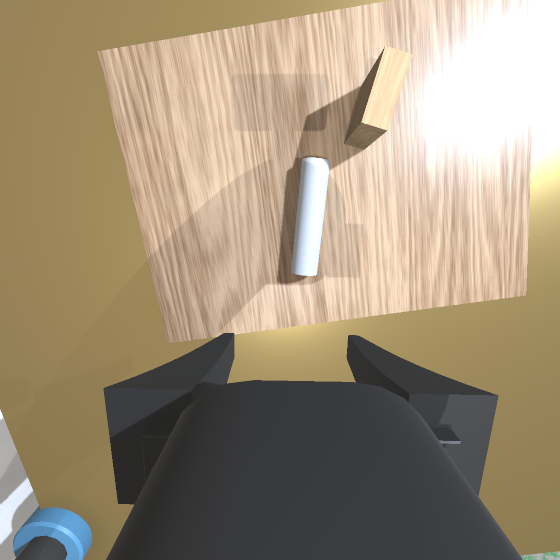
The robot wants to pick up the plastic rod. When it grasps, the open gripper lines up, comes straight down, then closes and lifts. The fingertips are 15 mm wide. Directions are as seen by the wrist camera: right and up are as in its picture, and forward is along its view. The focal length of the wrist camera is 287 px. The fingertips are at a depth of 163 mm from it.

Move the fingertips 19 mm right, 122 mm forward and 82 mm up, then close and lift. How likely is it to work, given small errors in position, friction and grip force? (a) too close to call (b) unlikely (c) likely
a

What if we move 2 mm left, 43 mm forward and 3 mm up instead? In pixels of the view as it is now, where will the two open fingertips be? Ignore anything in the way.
[240, 327] and [329, 329]

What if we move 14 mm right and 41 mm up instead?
[259, 271] and [372, 273]
